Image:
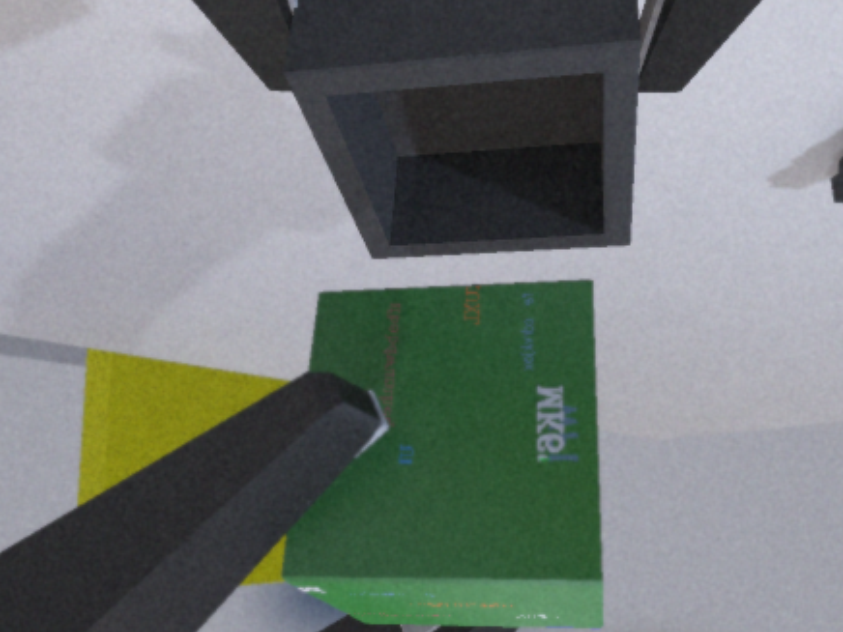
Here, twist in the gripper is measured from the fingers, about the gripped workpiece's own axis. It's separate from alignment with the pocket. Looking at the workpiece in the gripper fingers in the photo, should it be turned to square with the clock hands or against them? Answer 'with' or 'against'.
against

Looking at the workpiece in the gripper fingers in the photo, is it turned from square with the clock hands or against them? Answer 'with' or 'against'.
with

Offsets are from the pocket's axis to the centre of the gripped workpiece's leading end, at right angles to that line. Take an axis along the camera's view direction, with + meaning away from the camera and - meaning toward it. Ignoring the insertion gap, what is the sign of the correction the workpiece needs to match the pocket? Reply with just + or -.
+
